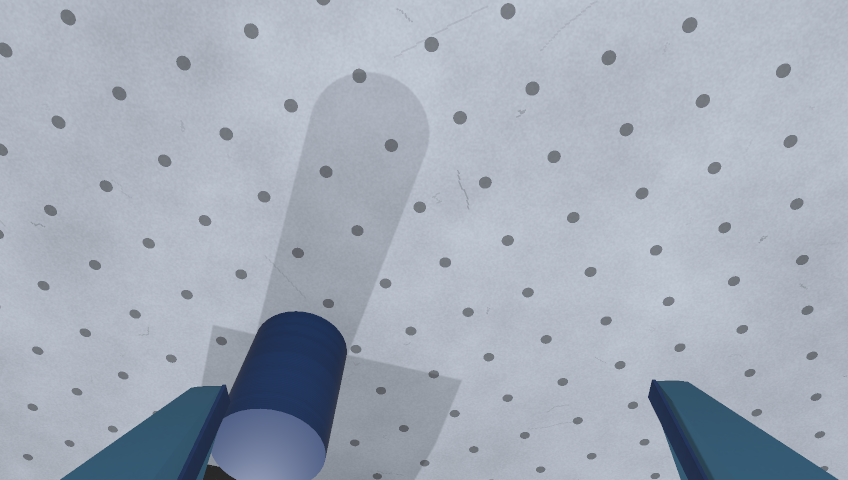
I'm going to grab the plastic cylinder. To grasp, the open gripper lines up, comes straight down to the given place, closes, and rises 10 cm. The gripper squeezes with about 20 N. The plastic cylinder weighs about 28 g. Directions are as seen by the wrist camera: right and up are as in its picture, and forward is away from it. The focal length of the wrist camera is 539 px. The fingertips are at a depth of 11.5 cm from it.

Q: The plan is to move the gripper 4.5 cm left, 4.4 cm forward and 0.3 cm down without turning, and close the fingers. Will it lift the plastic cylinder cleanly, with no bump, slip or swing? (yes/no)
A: yes

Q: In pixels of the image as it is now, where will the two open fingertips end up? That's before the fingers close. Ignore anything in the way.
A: [131, 359] and [433, 355]
